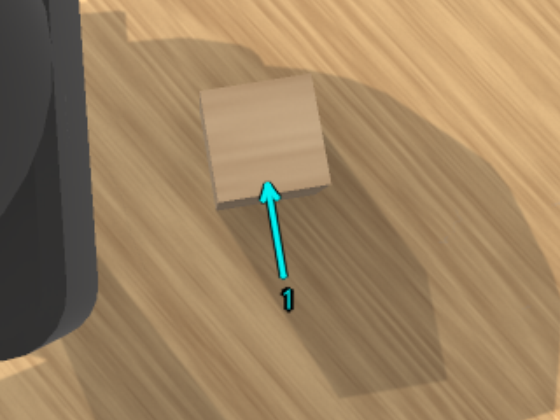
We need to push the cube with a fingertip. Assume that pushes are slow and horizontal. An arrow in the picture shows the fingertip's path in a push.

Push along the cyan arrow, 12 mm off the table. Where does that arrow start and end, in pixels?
From (283, 276) to (267, 185)

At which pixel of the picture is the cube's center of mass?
(260, 146)

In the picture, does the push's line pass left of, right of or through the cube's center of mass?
Through it

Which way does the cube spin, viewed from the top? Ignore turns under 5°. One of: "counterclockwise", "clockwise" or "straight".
straight
